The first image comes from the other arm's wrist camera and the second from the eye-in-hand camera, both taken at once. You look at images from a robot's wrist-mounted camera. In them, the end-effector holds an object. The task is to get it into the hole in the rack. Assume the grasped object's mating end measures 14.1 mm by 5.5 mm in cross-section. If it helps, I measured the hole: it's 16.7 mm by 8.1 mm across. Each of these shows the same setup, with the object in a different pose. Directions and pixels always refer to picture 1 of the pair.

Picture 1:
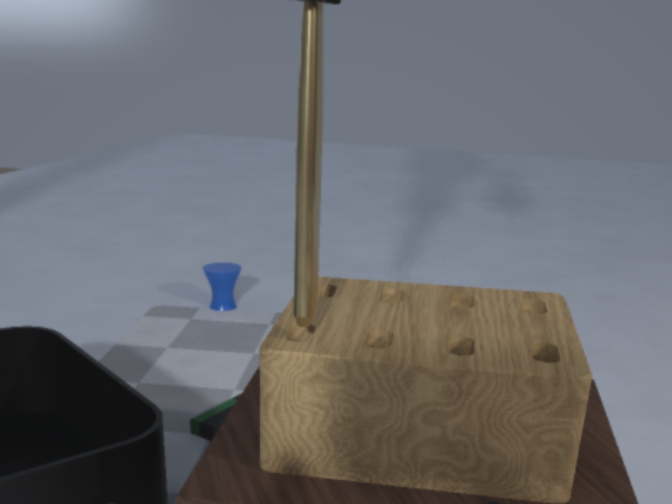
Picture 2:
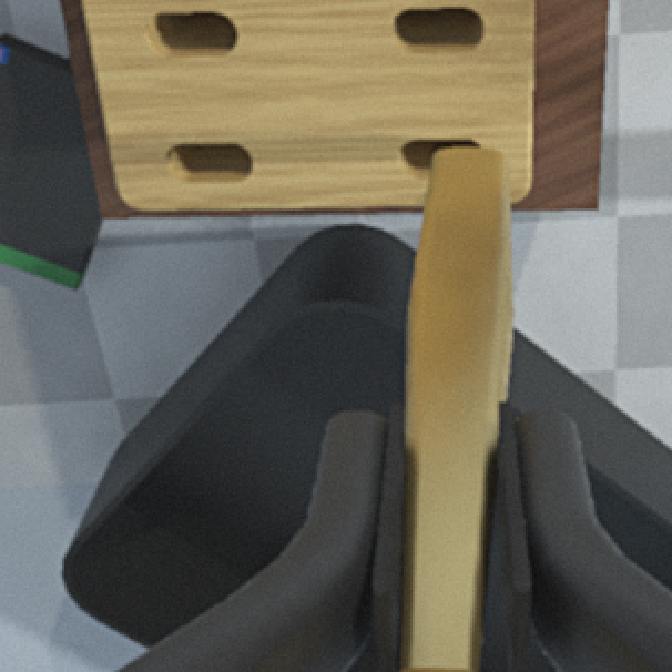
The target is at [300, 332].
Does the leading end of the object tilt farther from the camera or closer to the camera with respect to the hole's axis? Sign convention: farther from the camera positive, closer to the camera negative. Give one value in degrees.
-2.4

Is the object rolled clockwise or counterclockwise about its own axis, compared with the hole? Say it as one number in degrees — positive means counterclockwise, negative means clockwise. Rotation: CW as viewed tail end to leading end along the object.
-0.9

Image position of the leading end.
[305, 323]

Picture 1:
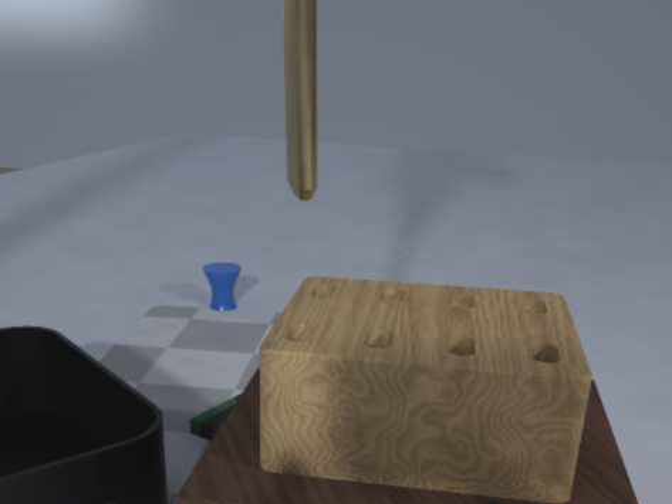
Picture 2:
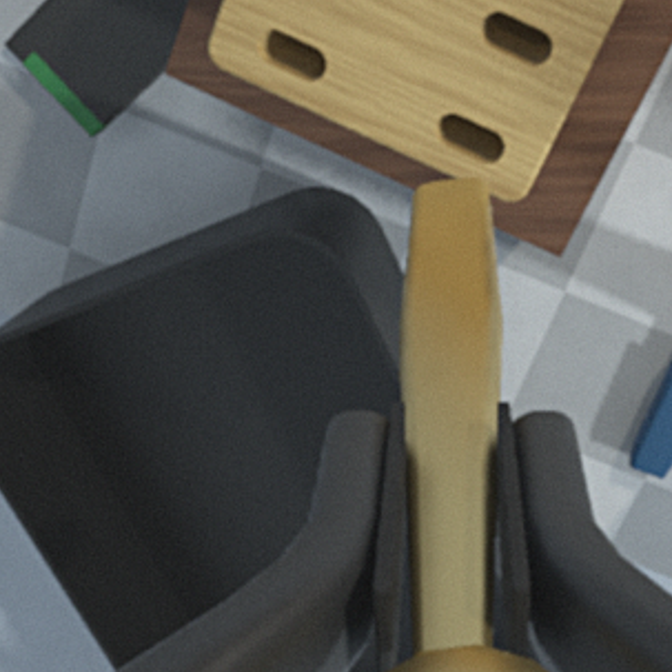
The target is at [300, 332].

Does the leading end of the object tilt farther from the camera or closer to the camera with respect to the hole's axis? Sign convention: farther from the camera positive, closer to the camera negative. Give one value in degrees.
7.2

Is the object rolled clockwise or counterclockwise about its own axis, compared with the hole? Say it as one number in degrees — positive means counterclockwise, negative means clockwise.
32.8

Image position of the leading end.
[302, 196]

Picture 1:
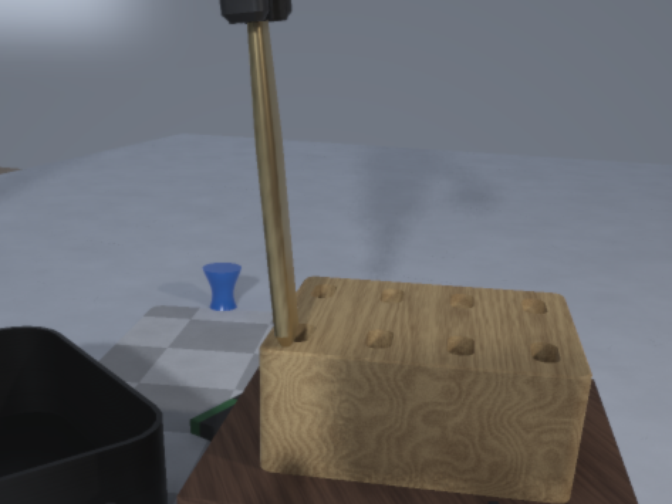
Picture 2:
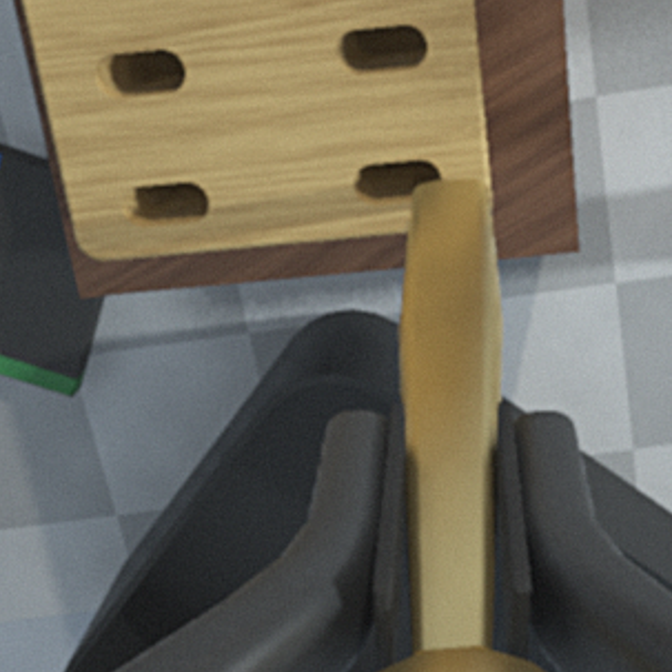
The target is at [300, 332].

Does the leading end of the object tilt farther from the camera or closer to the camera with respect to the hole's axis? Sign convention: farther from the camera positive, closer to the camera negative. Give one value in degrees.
-0.8

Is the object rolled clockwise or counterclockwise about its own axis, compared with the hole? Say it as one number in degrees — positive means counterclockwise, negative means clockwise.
0.2

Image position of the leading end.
[287, 341]

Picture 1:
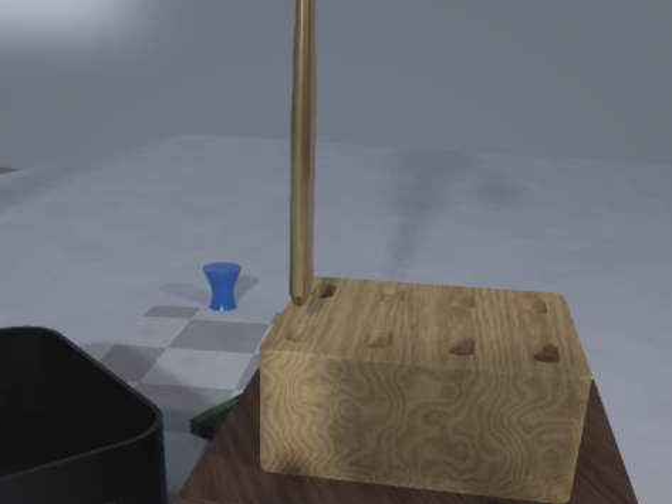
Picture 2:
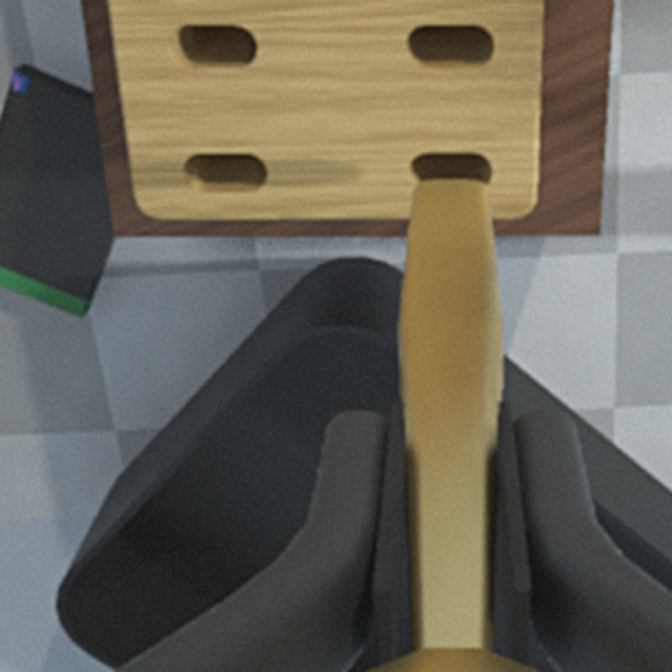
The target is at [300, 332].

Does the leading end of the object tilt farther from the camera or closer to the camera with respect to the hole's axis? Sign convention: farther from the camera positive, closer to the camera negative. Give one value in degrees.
0.0

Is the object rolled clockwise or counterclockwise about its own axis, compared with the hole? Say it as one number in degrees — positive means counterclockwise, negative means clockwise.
0.0

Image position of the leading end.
[301, 302]

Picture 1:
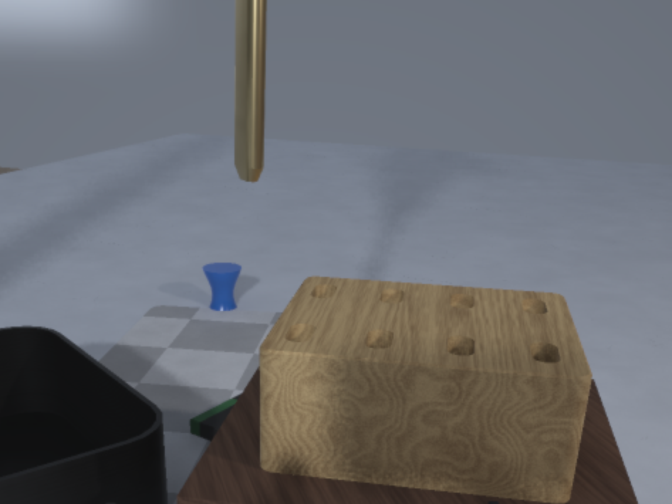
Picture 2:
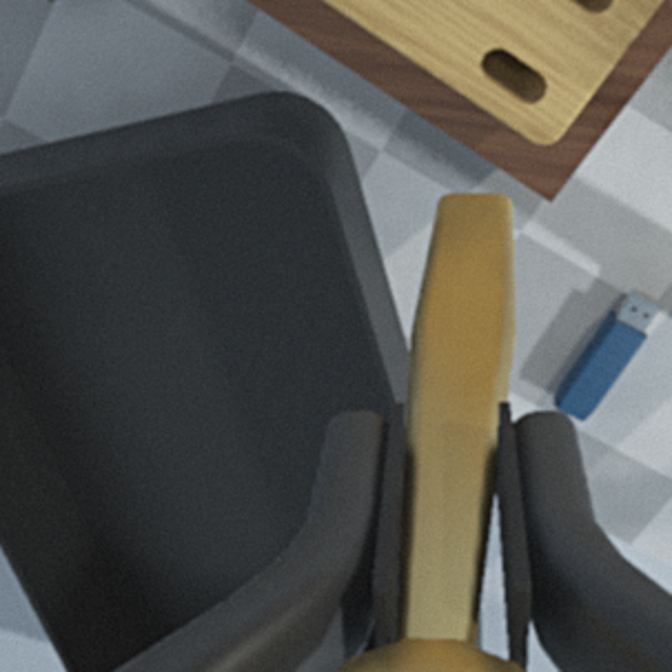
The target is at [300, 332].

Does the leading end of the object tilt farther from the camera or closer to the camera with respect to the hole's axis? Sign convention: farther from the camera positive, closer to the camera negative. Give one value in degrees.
-3.2

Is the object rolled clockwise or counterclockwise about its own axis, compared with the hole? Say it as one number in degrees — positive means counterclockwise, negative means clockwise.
34.5

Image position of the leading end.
[248, 180]
